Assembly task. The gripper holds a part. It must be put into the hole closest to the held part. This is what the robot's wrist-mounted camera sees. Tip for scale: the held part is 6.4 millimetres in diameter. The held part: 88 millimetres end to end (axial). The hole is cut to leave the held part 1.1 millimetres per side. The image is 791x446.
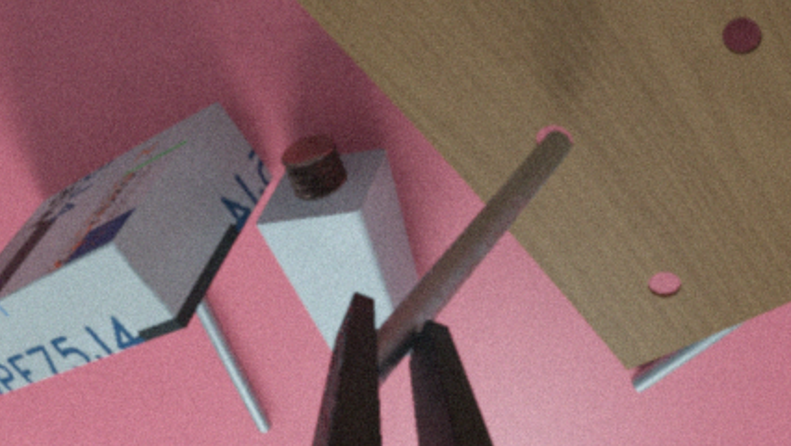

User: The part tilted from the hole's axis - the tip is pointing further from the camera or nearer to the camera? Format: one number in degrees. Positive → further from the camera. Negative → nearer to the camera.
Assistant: 1

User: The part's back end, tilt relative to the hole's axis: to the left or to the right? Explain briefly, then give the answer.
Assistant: Tip at (558, 143)
50 mm back along its center line: (456, 265)
If it were straight, that would be at (538, 288)
The difference has a component of 85.1 px to the left
At about 5.6 px/mm, that's 85.1 / 5.6 = 15.2 mm
Its back end leans asin(15.2 / 50) = 18° that way, so its tip points to the right
Answer: left

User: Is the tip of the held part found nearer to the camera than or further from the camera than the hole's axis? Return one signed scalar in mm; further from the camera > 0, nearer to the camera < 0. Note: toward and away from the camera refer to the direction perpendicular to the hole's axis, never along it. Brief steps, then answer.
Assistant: Tip at (558, 143), hole at (554, 141)
Gap along the axis ≈ 6.4 mm
Pushed straight in, it lands at (560, 129)
Its miss has a component of 13.3 px nearer to the camera
Scale that way ≈ 3.72 px/mm
Offset = 13.3 / 3.72 = 3.6 mm
Answer: -3.6

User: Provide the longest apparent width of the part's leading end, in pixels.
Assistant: 29 px

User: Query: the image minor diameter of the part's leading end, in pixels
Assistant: 23 px

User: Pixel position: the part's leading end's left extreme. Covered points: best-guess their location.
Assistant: (545, 139)

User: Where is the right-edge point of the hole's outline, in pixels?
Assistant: (572, 144)

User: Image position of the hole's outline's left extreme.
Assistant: (535, 139)

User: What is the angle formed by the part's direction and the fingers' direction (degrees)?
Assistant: 39°

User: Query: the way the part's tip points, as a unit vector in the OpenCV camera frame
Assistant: [0.52, -0.60, 0.61]

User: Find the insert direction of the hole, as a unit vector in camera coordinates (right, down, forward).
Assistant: [0.23, -0.69, 0.69]
